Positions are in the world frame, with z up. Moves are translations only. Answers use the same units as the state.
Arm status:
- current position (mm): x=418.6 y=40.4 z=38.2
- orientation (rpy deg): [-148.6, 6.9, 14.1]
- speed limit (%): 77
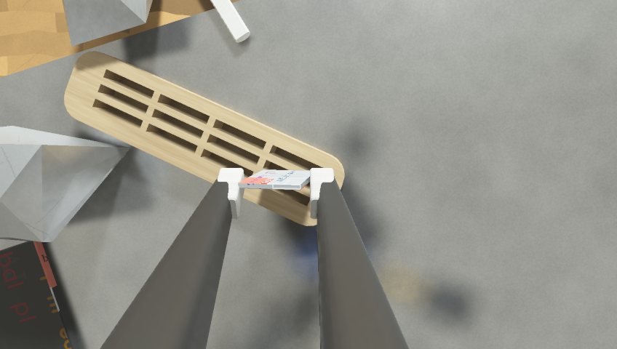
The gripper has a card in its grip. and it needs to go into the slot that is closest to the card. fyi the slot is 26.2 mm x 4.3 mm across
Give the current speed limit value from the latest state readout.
77%

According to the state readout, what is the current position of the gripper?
x=418.6 y=40.4 z=38.2

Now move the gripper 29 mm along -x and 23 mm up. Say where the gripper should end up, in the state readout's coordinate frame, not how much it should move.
x=389.6 y=40.4 z=61.2
